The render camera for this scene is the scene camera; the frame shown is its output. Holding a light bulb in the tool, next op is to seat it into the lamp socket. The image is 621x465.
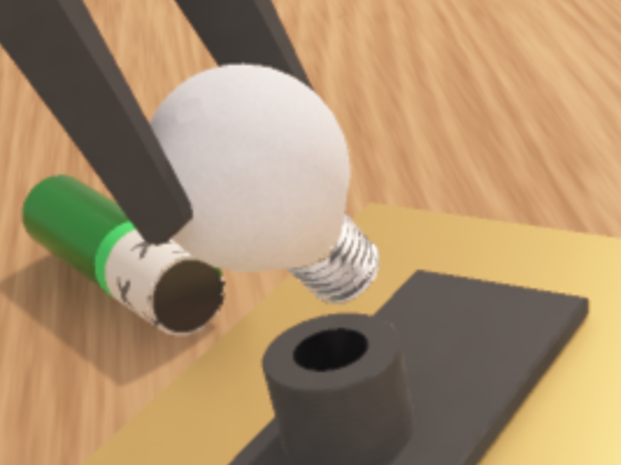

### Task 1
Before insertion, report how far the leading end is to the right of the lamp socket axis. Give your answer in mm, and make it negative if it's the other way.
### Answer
5.6
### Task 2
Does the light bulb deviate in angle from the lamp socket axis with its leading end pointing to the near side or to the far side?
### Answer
far side
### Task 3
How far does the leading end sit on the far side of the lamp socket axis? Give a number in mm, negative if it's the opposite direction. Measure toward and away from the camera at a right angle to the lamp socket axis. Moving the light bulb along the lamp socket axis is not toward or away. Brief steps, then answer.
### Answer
Leading end at (345, 271), lamp socket at (330, 349)
Gap along the axis ≈ 22.7 mm
Pushed straight in, it lands at (367, 376)
Its miss has a component of 34.1 px to the near side
Scale that way ≈ 2.92 px/mm
Offset = 34.1 / 2.92 = 11.7 mm
Final answer: -11.7
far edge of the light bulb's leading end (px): (334, 244)
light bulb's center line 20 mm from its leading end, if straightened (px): (324, 168)
